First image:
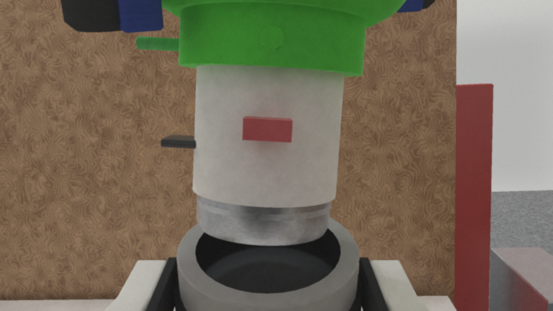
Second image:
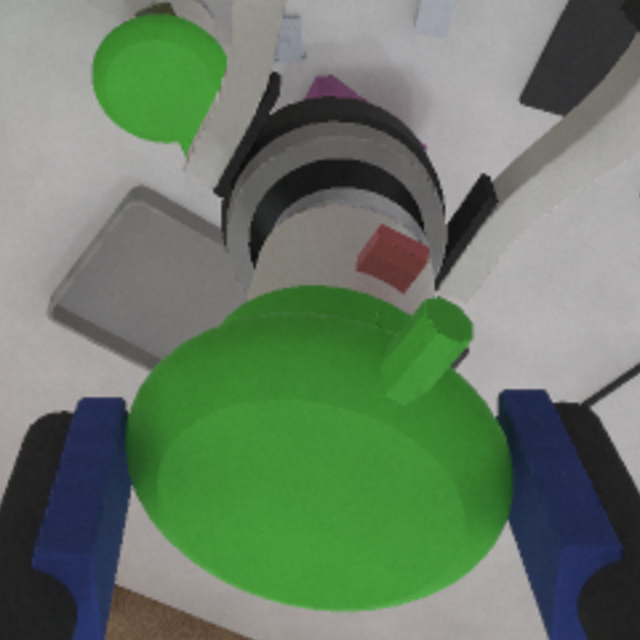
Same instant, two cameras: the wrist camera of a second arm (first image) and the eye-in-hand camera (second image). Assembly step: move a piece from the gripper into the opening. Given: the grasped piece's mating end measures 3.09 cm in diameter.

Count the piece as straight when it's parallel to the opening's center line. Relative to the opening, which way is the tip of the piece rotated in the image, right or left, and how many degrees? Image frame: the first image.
Left, 3 degrees

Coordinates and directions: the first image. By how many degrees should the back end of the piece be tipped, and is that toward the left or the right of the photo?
3°, toward the left.

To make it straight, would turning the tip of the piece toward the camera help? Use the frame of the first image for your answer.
No

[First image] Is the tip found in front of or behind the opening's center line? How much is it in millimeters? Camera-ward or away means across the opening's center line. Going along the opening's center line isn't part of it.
in front, 1.6 mm

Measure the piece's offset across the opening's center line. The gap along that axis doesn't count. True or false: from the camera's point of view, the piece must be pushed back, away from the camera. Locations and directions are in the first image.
True

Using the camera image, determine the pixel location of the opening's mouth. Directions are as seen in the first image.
(268, 246)

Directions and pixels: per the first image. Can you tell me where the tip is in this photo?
(262, 225)

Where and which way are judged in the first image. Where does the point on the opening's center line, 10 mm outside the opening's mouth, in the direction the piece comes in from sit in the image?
(267, 210)

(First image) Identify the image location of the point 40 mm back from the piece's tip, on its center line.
(271, 53)

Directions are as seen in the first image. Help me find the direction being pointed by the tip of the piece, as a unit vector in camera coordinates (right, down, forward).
[-0.05, 0.99, 0.13]

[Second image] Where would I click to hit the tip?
(348, 251)

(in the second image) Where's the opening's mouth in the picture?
(336, 241)

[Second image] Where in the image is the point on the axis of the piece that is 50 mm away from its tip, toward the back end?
(317, 447)

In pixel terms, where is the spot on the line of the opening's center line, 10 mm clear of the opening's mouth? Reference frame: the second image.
(340, 262)

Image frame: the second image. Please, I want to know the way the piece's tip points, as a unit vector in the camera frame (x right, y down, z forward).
[0.18, -0.54, 0.82]

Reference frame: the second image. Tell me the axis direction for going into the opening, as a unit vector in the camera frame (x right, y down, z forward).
[0.01, -0.34, 0.94]

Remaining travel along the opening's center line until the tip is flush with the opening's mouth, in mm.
6.8 mm

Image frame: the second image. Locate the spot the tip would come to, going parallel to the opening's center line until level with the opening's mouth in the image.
(346, 236)

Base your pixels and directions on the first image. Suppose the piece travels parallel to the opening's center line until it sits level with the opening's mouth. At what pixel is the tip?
(262, 250)
